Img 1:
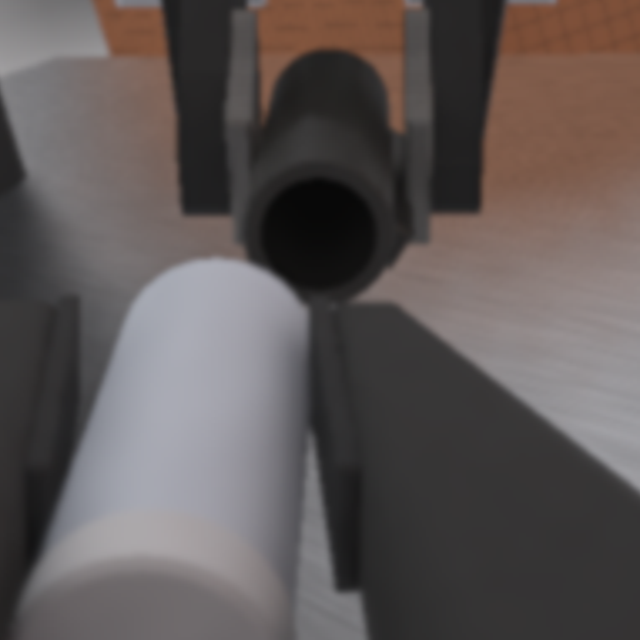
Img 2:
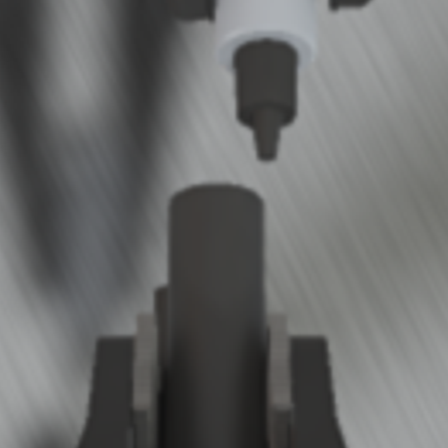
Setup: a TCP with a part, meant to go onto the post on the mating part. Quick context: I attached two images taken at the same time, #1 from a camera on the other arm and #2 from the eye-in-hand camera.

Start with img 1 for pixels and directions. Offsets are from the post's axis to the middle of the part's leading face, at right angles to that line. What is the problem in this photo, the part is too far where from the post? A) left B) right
B
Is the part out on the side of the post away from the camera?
No
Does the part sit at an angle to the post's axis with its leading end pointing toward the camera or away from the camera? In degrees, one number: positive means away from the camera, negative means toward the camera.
0
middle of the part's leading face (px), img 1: (318, 234)
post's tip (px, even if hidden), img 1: (230, 290)
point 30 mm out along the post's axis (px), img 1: (249, 205)
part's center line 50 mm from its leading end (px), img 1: (328, 118)
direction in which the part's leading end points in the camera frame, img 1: [-0.04, 0.27, -0.96]
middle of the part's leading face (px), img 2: (216, 202)
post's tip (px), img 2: (266, 157)
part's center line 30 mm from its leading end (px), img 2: (216, 409)
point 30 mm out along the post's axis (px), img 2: (269, 356)
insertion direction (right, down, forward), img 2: [0.00, -0.96, 0.26]
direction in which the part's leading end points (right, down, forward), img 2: [0.00, -0.96, 0.26]
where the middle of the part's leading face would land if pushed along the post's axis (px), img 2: (216, 148)
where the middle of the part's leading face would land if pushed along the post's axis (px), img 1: (316, 259)
